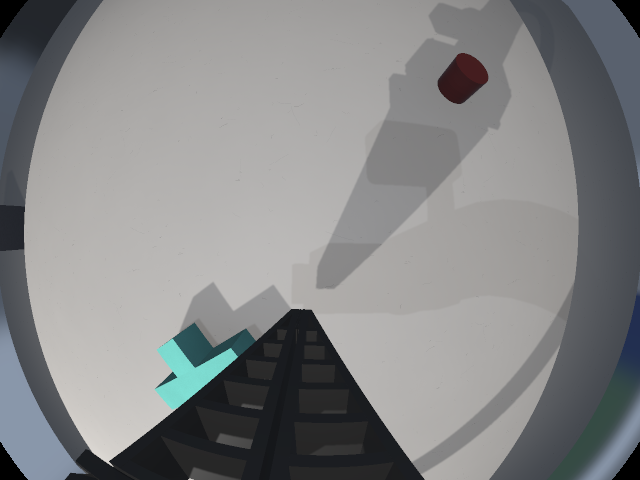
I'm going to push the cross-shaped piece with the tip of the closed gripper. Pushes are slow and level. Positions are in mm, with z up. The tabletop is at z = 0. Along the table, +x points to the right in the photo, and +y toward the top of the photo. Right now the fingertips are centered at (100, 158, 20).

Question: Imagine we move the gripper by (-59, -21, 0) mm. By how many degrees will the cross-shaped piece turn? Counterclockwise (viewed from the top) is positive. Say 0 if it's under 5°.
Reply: 16

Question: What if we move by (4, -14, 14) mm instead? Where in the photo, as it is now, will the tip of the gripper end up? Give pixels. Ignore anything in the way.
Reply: (306, 351)

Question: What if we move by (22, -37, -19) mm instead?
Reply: (335, 357)

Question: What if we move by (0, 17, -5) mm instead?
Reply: (301, 290)
